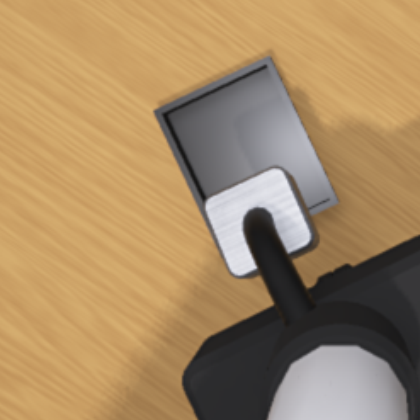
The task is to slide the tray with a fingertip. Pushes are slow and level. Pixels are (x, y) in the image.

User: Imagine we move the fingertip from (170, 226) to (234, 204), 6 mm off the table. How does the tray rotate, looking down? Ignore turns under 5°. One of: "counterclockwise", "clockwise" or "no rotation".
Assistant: counterclockwise
